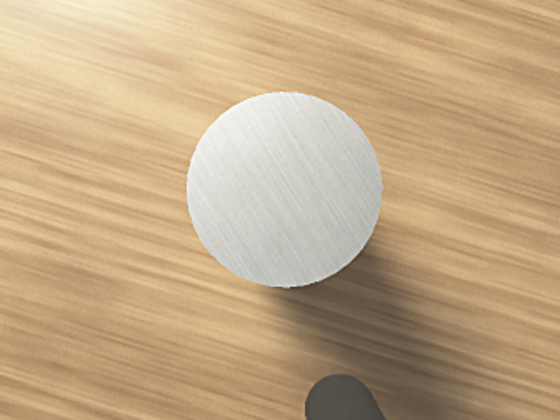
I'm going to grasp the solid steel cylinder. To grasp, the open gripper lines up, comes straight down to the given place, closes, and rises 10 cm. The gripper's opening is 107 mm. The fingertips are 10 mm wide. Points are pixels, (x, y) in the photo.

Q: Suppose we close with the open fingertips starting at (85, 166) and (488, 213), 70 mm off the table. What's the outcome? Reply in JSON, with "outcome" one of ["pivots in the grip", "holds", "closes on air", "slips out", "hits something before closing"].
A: {"outcome": "holds"}
